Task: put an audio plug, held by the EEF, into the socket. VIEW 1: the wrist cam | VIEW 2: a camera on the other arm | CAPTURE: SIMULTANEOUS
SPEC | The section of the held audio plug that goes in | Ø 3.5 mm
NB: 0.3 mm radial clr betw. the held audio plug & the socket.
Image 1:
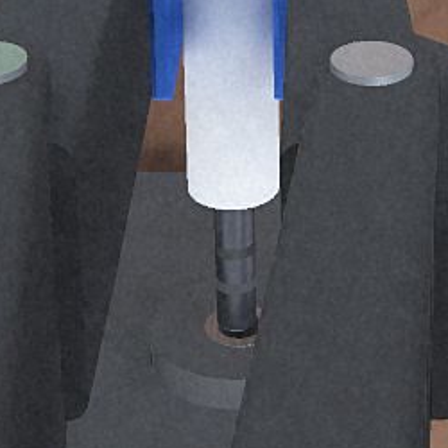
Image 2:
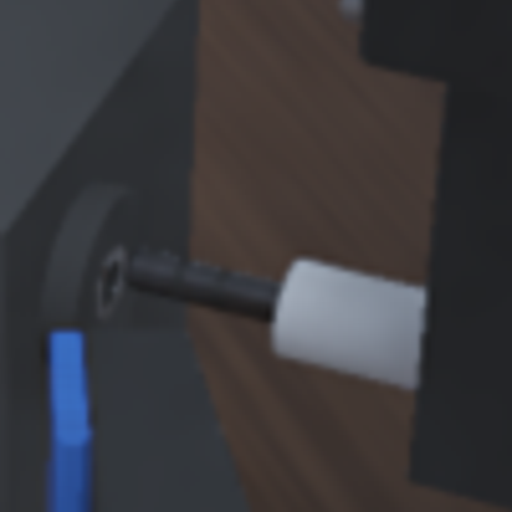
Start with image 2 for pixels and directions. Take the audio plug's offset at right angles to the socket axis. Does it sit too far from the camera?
No.
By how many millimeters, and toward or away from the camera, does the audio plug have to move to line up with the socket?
1 mm away from the camera.
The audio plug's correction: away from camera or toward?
Away from the camera.
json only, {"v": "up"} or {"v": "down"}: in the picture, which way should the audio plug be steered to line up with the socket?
{"v": "down"}
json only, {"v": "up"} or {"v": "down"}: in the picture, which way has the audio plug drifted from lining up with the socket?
{"v": "up"}
